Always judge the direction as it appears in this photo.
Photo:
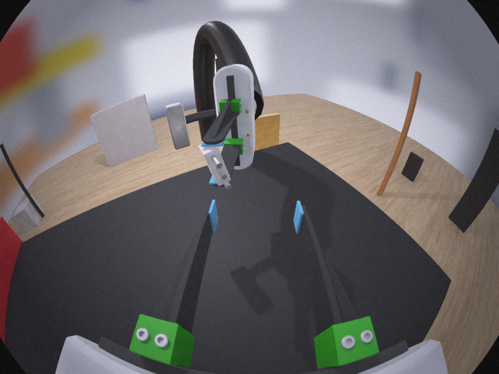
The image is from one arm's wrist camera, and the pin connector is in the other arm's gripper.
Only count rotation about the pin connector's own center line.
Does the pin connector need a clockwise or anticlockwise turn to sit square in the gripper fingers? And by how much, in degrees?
clockwise, 12 degrees

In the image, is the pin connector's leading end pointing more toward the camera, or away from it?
toward

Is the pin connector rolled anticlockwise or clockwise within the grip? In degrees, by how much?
anticlockwise, 12 degrees
